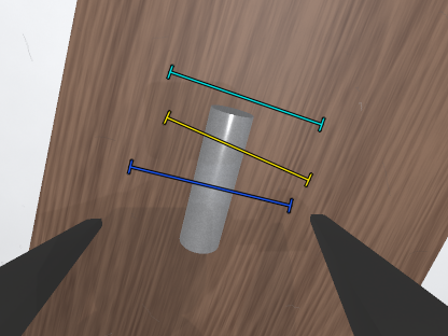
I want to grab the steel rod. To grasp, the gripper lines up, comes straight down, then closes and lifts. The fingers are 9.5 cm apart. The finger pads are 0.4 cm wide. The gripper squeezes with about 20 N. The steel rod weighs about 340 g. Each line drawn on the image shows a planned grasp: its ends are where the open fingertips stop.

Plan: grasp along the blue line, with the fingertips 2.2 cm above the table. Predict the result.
It slips out of the fingers as they lift.
